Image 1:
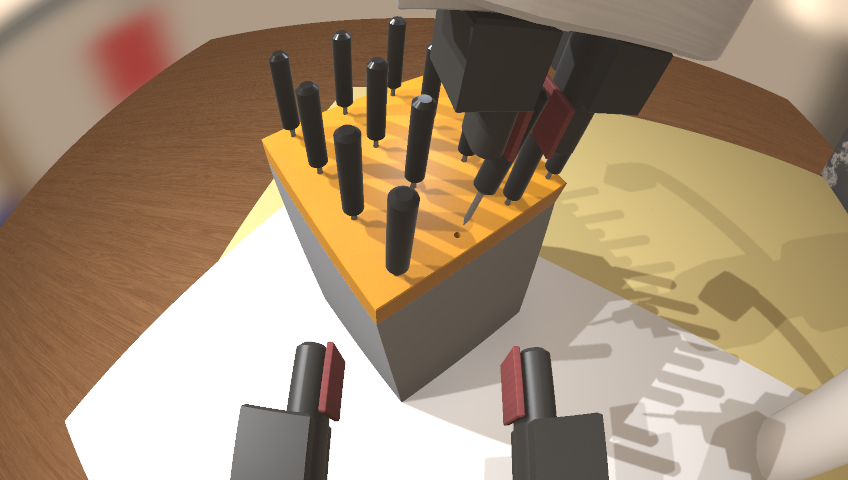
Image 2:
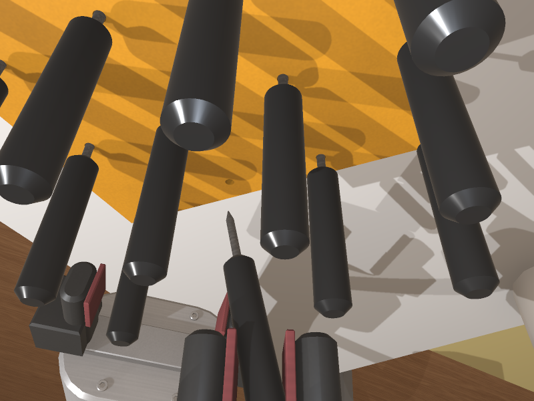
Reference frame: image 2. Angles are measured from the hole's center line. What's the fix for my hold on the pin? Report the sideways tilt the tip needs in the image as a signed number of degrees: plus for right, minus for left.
12°
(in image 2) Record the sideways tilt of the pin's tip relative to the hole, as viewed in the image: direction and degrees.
Left, 12°
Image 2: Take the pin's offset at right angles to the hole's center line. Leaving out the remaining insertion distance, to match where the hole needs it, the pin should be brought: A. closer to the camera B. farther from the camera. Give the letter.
A
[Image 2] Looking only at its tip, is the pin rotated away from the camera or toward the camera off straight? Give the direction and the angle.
Away from the camera, 8°
